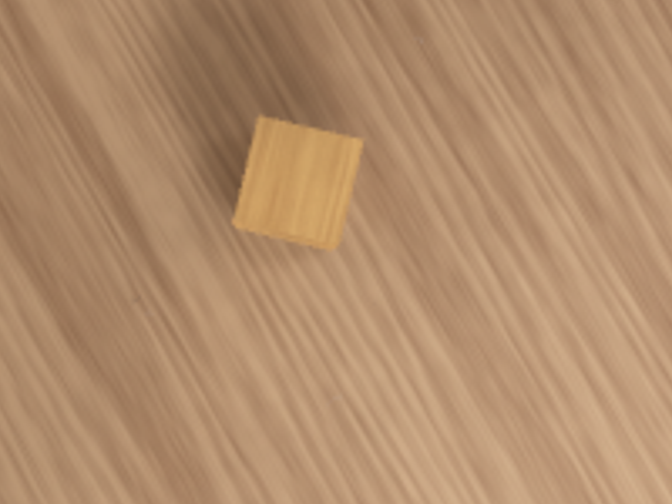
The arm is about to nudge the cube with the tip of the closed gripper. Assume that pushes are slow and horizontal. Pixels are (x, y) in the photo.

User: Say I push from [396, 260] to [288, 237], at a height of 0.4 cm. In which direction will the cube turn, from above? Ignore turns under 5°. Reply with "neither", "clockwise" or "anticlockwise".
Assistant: clockwise
